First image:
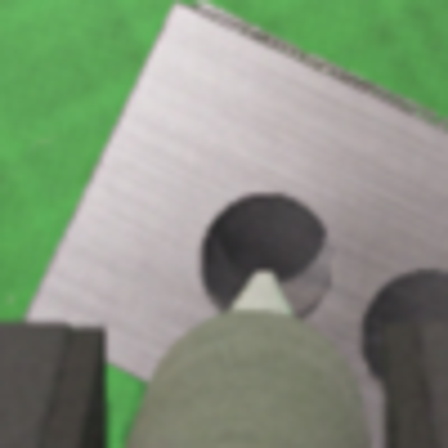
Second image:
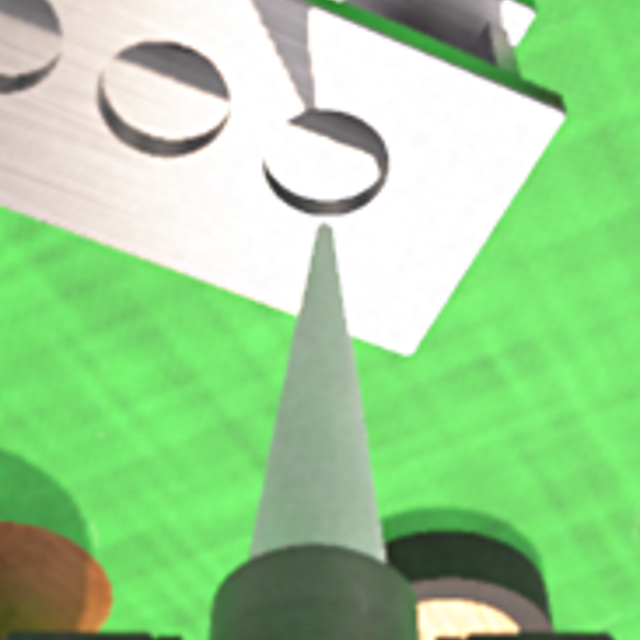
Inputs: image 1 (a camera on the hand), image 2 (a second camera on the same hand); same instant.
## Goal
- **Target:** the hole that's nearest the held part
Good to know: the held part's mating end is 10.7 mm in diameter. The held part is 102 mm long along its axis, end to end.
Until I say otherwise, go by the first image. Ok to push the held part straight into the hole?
Yes. It's lined up and straight, so slide it straight in.
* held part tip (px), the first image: [264, 283]
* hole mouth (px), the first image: [266, 261]
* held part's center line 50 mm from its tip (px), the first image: [251, 440]
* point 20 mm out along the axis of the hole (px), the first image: [263, 300]
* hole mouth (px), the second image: [326, 164]
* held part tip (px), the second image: [324, 229]
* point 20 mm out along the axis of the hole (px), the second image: [323, 275]
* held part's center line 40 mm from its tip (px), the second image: [317, 537]
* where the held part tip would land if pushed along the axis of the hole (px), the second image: [326, 164]
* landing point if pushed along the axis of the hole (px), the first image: [266, 261]
